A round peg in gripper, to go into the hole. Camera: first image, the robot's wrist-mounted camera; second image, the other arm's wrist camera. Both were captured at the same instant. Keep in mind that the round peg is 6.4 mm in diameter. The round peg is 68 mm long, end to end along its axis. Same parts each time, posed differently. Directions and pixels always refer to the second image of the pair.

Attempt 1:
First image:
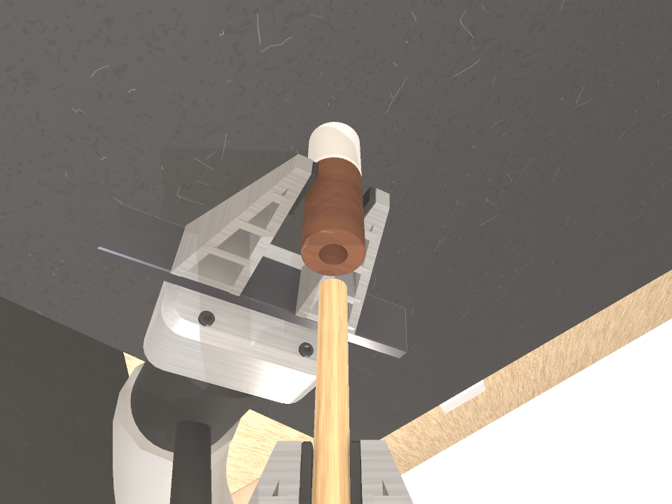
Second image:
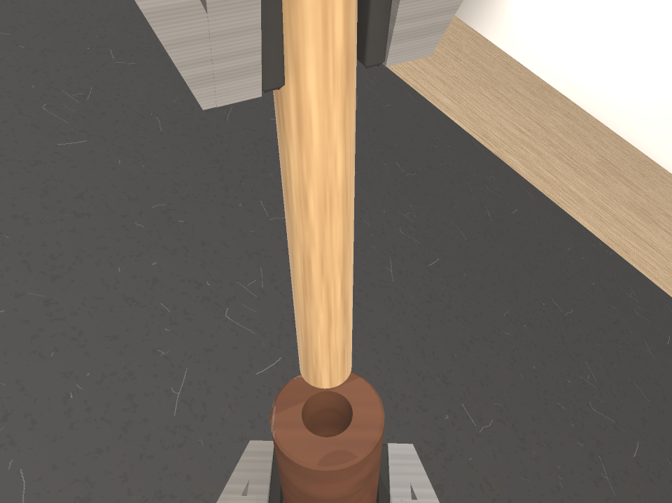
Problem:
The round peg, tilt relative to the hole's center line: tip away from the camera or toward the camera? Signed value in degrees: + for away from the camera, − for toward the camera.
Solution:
0

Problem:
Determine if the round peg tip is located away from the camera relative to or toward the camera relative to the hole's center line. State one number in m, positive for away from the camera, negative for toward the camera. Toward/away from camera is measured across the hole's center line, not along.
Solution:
0.000

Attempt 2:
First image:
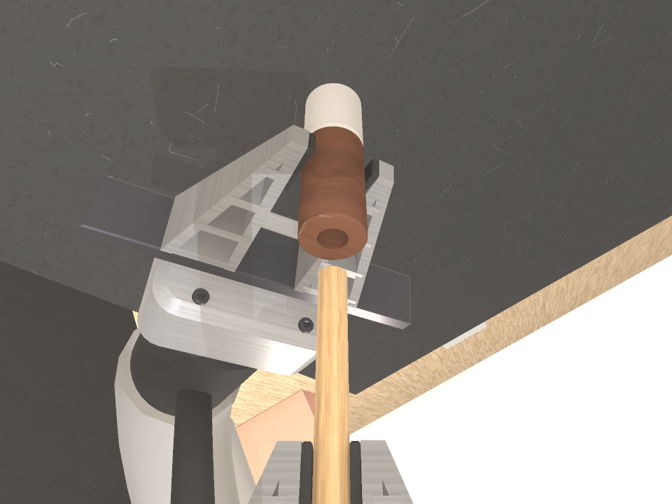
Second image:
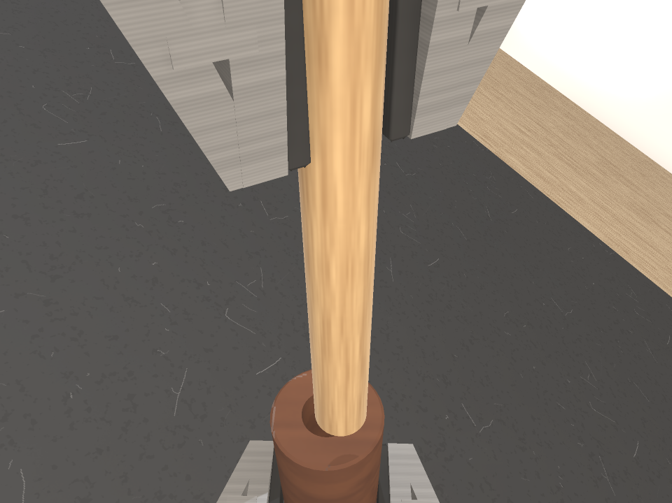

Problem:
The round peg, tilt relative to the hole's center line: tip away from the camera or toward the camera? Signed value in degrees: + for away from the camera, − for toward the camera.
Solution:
0

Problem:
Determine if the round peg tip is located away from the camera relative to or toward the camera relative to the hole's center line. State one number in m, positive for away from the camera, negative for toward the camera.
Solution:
-0.004

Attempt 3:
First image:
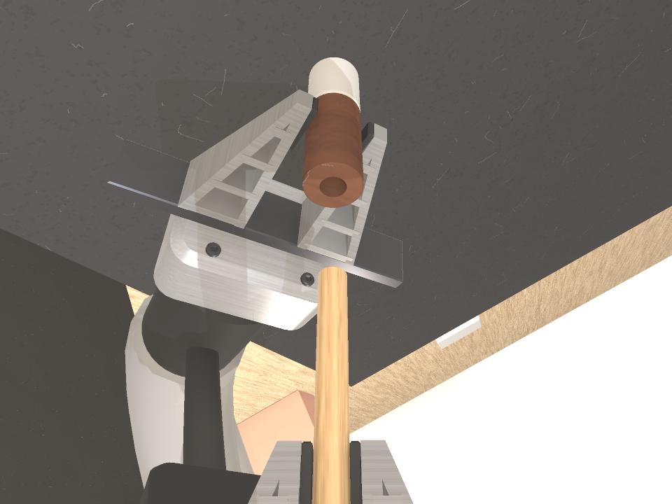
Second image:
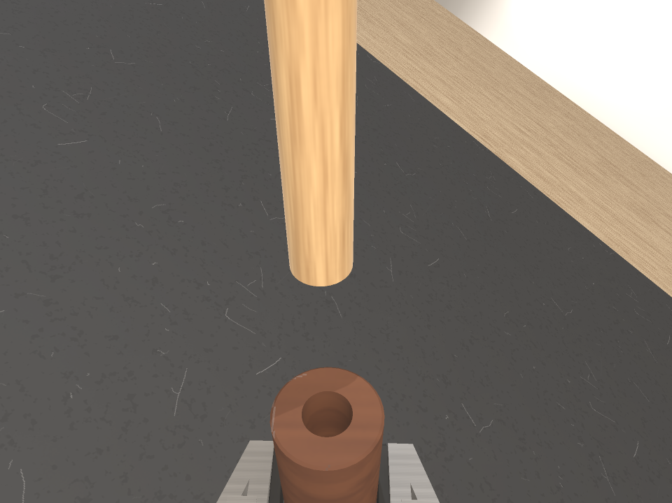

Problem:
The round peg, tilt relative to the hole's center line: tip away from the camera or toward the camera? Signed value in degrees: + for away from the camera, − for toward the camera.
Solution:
0

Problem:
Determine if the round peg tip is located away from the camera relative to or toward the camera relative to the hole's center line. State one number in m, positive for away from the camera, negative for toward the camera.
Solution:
0.000

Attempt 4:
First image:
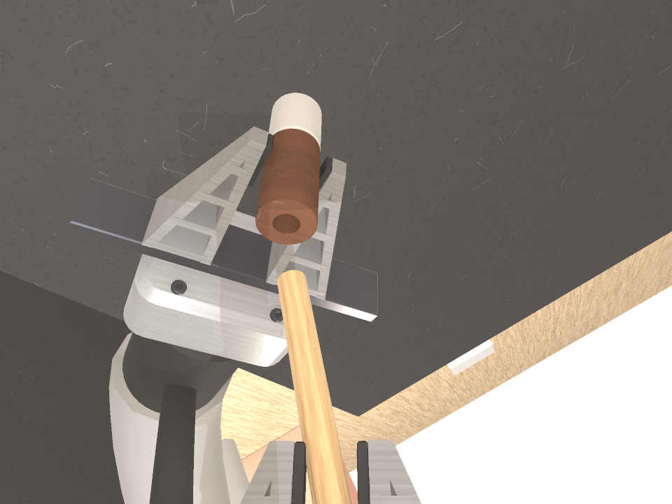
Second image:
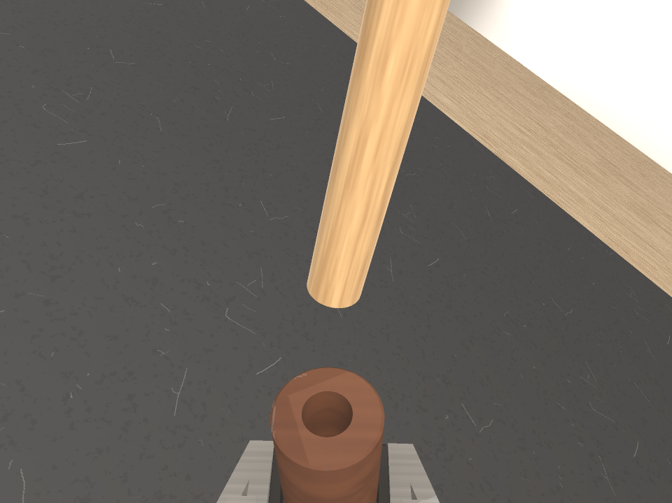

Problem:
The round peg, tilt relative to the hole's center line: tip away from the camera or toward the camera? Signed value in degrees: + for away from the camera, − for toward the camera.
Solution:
-3

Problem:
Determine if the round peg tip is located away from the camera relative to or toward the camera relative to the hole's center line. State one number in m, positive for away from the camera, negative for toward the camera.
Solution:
+0.004
